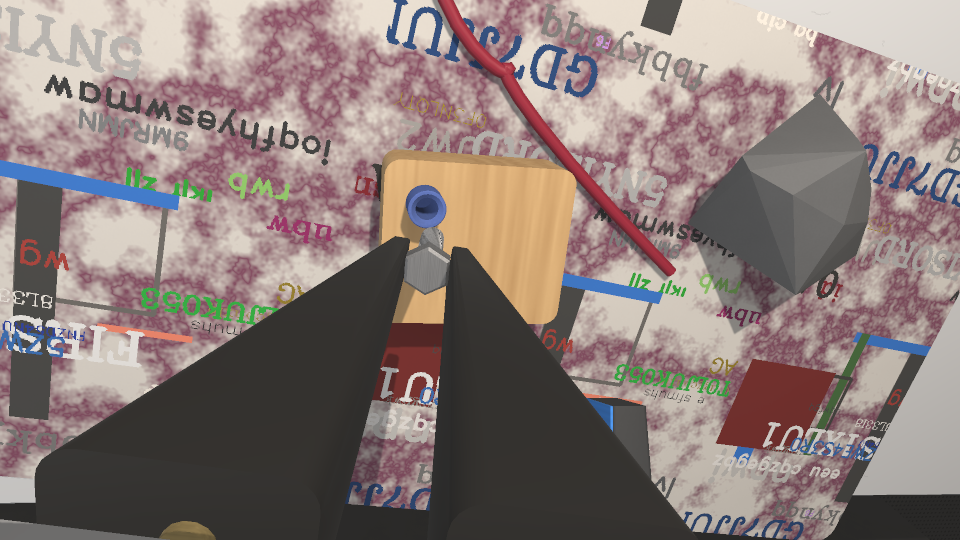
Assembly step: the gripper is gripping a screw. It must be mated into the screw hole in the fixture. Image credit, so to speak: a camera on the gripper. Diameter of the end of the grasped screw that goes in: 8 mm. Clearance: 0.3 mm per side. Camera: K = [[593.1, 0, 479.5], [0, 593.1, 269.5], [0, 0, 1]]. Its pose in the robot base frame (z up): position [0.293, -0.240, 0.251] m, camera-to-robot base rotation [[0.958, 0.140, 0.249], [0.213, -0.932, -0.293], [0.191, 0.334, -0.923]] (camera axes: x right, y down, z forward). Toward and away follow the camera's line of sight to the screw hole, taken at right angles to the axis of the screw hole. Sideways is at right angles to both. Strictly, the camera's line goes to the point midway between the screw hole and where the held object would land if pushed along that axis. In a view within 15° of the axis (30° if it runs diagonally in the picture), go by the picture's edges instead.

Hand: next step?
Tilt the screw's rear end 8° to the right and 5° further from the camera, pivoting on its tip. Move the screw 2 mm to the right and 4 mm nearer to the camera. Then slide it straight in.
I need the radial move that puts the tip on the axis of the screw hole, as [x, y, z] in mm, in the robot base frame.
[0.0, 4.3, 0.0]
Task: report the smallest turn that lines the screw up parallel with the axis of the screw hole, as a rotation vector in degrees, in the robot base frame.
[0, 9, 0]
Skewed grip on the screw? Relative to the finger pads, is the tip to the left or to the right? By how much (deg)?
0°
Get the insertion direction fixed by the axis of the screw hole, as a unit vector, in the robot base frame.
[0.00, 0.00, -1.00]
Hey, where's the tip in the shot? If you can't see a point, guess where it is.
(432, 238)
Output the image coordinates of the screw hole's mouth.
(427, 210)
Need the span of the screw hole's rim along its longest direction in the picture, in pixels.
23 px
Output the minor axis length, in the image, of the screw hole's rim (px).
22 px
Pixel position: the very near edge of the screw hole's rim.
(423, 199)
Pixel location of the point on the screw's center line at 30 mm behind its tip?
(427, 265)
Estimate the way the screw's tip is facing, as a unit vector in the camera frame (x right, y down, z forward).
[-0.03, -0.31, 0.95]
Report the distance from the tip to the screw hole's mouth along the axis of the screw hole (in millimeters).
22 mm
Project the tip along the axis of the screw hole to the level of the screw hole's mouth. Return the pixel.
(425, 221)
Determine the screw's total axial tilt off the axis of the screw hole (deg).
9°
